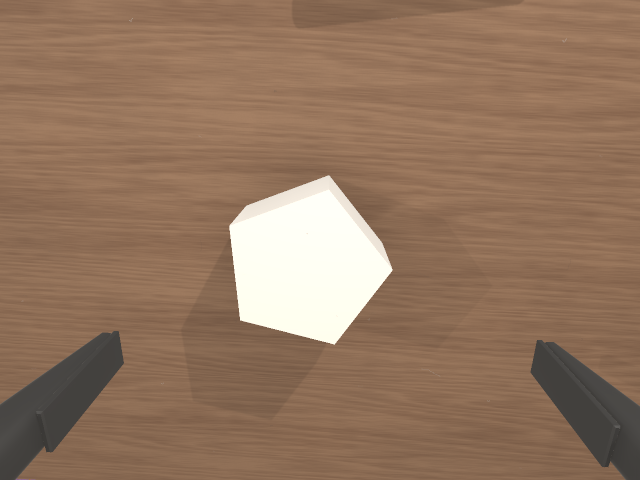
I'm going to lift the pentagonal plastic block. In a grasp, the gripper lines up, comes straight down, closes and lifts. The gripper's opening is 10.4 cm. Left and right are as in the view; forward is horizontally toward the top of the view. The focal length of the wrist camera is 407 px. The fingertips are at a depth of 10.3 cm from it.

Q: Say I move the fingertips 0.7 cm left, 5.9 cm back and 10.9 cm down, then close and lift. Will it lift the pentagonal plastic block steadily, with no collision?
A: No.

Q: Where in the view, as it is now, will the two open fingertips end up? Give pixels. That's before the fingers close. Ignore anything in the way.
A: [220, 328] and [408, 332]

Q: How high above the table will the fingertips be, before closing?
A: 2.4 cm
